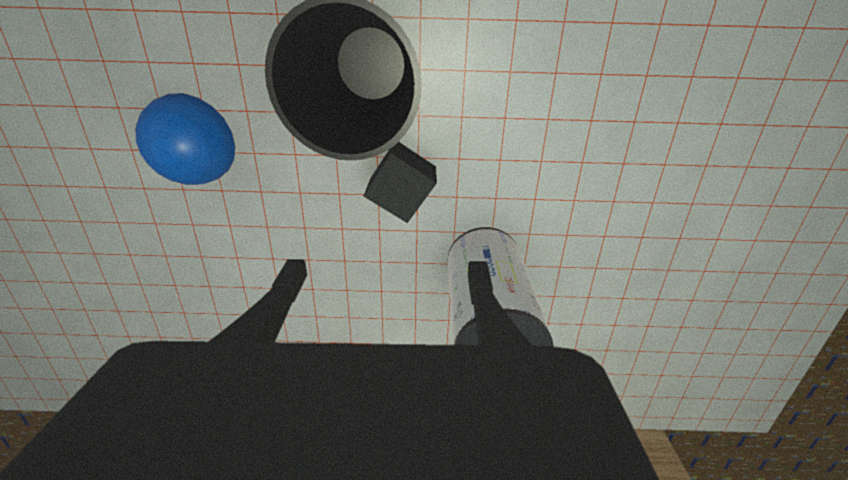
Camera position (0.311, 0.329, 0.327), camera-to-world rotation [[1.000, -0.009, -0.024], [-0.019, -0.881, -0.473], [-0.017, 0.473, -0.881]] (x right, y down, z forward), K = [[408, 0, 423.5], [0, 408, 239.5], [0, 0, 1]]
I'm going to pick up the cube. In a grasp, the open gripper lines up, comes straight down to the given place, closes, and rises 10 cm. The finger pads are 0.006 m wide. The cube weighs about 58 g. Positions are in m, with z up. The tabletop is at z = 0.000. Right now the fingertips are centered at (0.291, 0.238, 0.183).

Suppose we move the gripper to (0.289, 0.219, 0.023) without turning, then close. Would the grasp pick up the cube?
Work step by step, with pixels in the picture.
Open fingertips: (363, 179) and (449, 180)
Their height above the table: 0.023 m
Way in: clear.
The fingers overlap it by 0.017 m from their tips.
Width at the pads: 0.051 m
Once gripped, the pads press on it about 20° from head-on.
Weight: about 58 g
Center of mass: (401, 180), 0.002 m horizontally from the middle of where it's gripped
The pads can hold that.
Answer: Yes

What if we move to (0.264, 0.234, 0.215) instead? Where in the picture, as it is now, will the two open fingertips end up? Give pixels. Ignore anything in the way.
(207, 327) and (396, 329)

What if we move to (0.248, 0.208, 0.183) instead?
(223, 324) and (370, 325)

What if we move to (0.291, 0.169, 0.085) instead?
(359, 276) and (453, 277)

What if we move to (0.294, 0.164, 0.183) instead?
(335, 392) and (468, 394)

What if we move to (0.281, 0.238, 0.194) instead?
(274, 283) and (445, 285)

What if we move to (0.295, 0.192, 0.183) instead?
(330, 351) and (473, 353)

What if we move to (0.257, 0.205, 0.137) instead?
(277, 274) and (398, 276)

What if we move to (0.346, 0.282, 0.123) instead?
(436, 125) and (573, 126)
